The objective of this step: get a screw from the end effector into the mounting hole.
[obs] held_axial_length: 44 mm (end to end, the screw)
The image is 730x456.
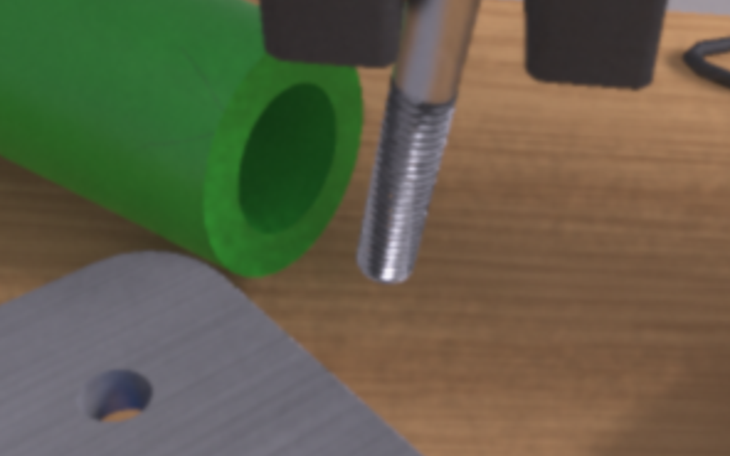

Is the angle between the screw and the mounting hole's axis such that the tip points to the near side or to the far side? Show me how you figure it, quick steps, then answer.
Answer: Tip at (384, 262)
20 mm back along its center line: (419, 108)
If it were straight, that would be at (381, 85)
The difference has a component of 21.0 px to the near side
At about 6.75 px/mm, that's 21.0 / 6.75 = 3.1 mm
Its upper end leans asin(3.1 / 20) = 9° that way, so its tip points to the far side
Answer: far side
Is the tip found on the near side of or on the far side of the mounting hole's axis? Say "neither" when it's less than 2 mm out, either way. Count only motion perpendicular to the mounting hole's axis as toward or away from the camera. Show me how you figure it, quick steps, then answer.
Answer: Tip at (384, 262), mounting hole at (115, 395)
Gap along the axis ≈ 0.7 mm
Pushed straight in, it lands at (384, 268)
Its miss has a component of 100.6 px to the far side
Scale that way ≈ 7.21 px/mm
Offset = 100.6 / 7.21 = 14.0 mm
Answer: far side
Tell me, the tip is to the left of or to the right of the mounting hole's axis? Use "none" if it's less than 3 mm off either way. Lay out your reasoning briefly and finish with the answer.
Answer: Tip at (384, 262), mounting hole at (115, 395)
Gap along the axis ≈ 0.7 mm
Pushed straight in, it lands at (384, 268)
Its miss has a component of 283.5 px right
Scale that way ≈ 10.68 px/mm
Offset = 283.5 / 10.68 = 26.5 mm
Answer: right
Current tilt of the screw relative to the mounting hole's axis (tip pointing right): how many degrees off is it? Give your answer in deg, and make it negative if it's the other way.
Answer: -8
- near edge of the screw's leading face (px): (388, 284)
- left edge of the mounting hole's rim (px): (77, 399)
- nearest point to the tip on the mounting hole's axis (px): (113, 389)
